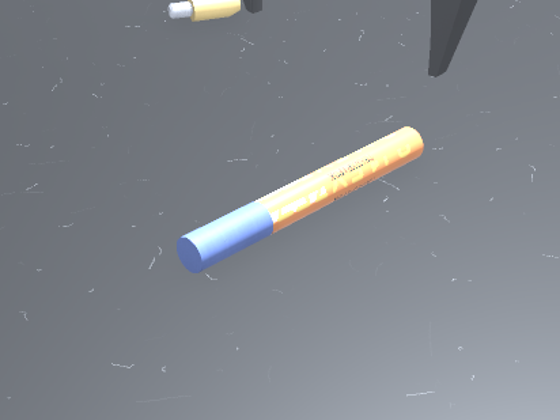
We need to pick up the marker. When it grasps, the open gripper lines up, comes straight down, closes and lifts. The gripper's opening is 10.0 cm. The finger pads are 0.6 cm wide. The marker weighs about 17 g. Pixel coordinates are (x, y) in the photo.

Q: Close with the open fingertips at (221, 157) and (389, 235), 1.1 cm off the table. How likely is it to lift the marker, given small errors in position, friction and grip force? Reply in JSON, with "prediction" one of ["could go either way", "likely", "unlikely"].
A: {"prediction": "could go either way"}
